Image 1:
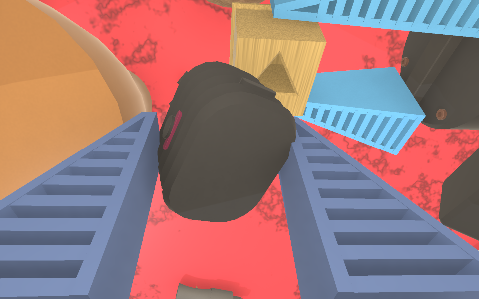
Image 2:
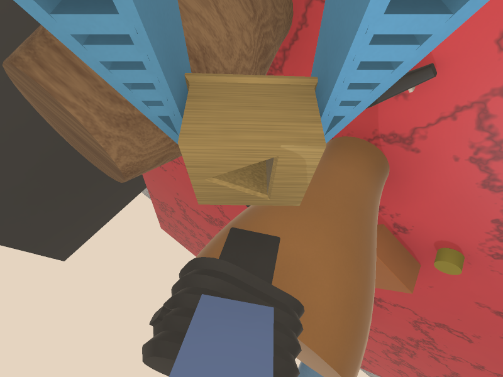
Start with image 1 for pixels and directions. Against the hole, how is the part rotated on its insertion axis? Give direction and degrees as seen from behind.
Clockwise 27°
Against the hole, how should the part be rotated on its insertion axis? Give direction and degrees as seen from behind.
Anticlockwise 27°
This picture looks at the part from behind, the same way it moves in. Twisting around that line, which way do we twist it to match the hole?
Counterclockwise.
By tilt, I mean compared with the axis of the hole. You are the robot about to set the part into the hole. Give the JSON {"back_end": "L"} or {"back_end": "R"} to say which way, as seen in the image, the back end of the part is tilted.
{"back_end": "R"}
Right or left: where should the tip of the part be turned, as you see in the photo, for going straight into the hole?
right
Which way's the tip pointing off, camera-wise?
Away from the camera.
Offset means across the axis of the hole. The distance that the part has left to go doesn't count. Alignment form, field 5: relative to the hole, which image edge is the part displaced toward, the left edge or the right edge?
Left edge
